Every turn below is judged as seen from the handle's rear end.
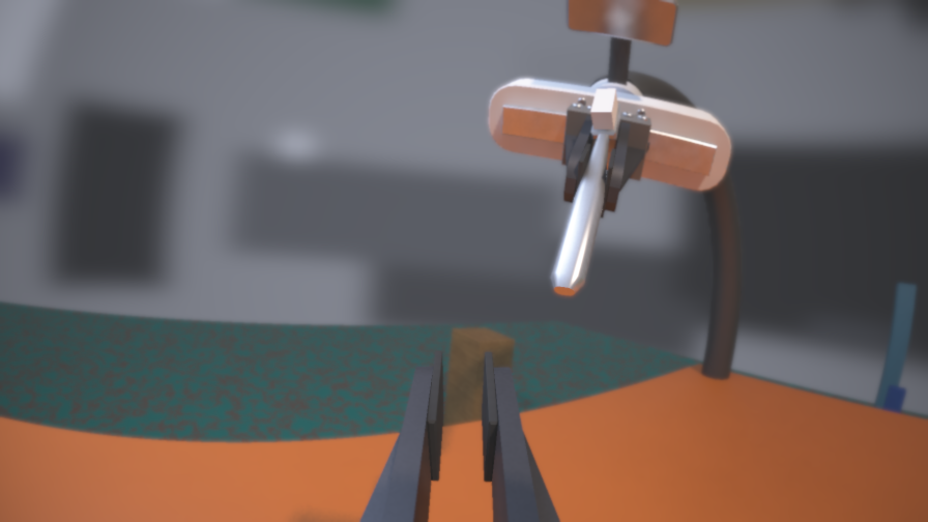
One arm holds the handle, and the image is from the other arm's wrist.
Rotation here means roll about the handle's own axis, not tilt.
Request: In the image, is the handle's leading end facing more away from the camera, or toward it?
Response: Toward

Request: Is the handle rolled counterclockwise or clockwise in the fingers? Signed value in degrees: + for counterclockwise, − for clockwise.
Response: -13
